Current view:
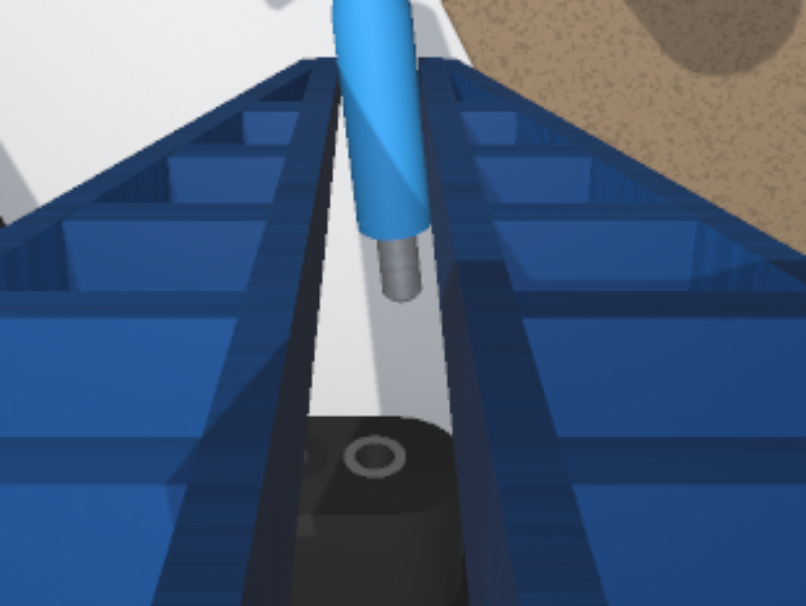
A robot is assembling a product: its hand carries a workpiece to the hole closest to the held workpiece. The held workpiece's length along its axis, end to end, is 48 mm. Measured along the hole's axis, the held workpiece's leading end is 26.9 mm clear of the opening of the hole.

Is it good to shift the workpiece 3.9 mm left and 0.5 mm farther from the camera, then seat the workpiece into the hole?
Not yet. Tilt the workpiece's tail end 6° right, pivoting on its tip. Then make that move, and push it straight in.
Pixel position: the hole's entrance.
(374, 456)
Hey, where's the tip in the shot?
(402, 295)
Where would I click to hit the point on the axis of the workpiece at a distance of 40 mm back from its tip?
(371, 13)
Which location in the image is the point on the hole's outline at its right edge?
(394, 456)
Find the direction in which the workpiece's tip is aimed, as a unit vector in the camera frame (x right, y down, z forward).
[0.11, 0.95, 0.30]
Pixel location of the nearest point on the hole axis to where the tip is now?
(374, 293)
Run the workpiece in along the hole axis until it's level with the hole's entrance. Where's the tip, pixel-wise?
(401, 458)
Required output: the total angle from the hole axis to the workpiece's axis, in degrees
6°
